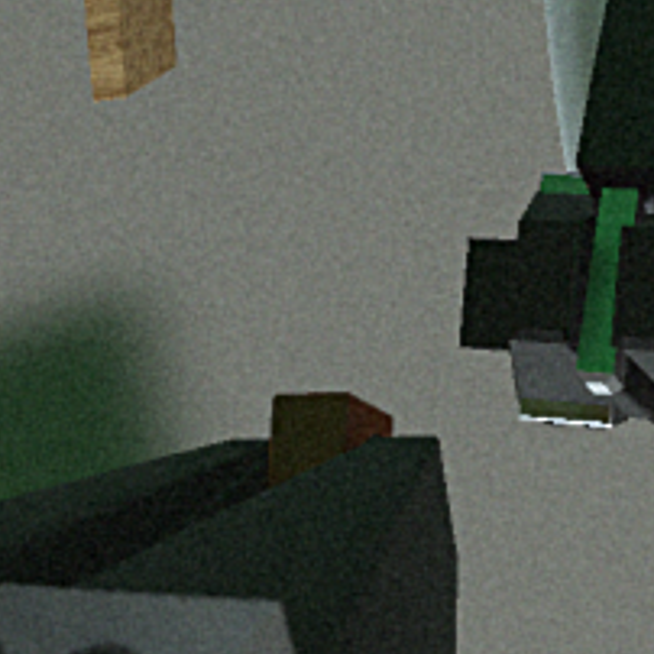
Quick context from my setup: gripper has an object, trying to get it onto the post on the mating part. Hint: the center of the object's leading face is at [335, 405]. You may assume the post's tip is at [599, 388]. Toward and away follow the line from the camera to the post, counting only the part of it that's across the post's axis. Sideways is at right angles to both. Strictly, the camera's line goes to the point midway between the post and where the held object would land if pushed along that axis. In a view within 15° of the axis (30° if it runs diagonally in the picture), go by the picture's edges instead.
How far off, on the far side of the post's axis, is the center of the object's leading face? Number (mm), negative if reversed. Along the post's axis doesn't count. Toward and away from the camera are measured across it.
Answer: -10.7
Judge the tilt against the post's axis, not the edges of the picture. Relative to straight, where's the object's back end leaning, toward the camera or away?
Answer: It's leaning toward the camera.
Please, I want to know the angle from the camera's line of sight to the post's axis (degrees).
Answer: 79.2 deg
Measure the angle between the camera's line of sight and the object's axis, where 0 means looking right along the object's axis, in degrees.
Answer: 78.5 deg
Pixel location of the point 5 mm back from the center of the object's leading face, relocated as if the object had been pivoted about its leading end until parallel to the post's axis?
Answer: [328, 451]
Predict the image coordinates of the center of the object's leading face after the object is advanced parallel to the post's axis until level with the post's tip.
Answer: [347, 331]
